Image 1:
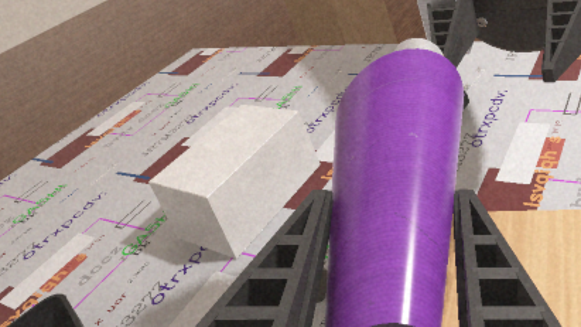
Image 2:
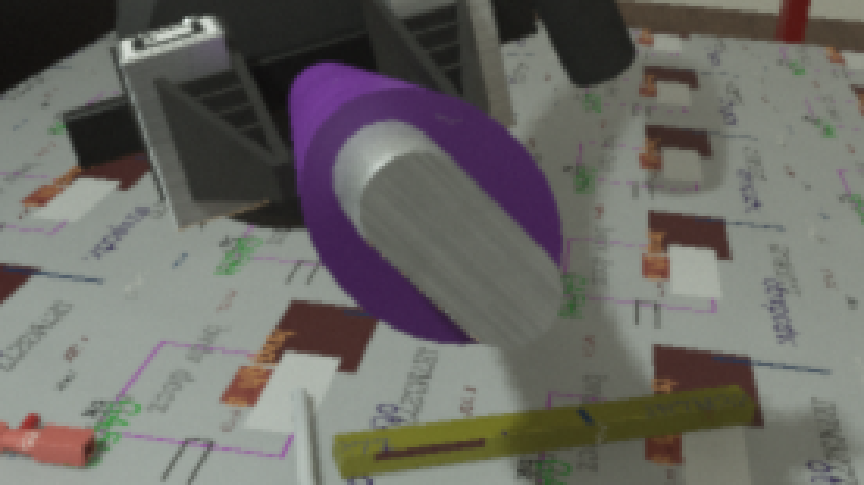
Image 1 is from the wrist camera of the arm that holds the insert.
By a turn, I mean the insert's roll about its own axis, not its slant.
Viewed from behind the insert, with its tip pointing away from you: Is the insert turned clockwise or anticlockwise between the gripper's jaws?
clockwise
